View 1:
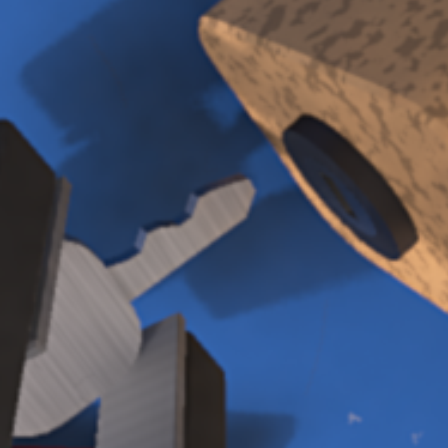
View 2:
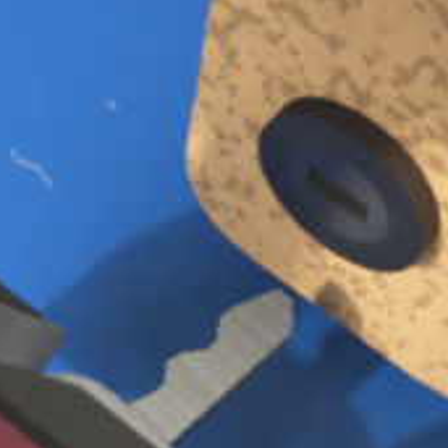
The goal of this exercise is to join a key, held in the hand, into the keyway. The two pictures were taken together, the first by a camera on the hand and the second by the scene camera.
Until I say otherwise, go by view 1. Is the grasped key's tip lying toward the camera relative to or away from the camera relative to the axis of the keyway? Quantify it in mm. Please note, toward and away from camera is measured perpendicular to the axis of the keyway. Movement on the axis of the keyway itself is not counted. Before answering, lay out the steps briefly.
View 1: tip at (247, 181), keyway at (339, 196)
View 2: tip at (284, 300), keyway at (338, 195)
Let g be the gap along the axis, d the offset away from view 1's camera, and s the offset downward in view 1
s ≈ -9.4 mm
In view 1 it looks 8.0 mm out along the axis: 0.98 g + 0.21 d + 0.01 s = 8.0
In view 2 it looks 3.7 mm across the axis (right is positive): 0.74 d + 0.67 s = 3.7
Solving: g = 5.4 mm, d = 13.5 mm
So: 13.5 mm away
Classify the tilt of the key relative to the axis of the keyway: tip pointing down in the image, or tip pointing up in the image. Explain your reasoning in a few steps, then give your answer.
Tip at (247, 181)
30 mm back along its center line: (69, 311)
If it were straight, that would be at (83, 328)
The difference has a component of 21.1 px up in the image
At about 7.4 px/mm, that's 21.1 / 7.4 = 2.9 mm
Its tail end leans asin(2.9 / 30) = 6° that way, so its tip points down in the image
So: down
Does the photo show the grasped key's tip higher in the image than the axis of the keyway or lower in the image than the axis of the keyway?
higher
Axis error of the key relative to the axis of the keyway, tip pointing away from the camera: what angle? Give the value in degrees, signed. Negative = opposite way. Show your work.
If it were straight, the key would be seen about 81° from end-on
It's seen about 80° from end-on
Its tail end leans 81 - 80 = 1° toward the camera, so its tip points away from the camera
So: 1
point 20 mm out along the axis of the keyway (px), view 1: (221, 302)
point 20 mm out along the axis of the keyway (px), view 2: (223, 316)
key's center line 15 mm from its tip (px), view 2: (191, 383)
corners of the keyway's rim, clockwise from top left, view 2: (311, 166), (370, 207), (365, 223), (307, 182)
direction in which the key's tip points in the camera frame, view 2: [0.72, -0.56, 0.41]
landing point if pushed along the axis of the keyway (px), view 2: (312, 269)
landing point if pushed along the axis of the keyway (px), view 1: (276, 156)
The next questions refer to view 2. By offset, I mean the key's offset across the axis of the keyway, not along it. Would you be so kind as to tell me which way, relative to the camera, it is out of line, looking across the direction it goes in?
Away from the camera
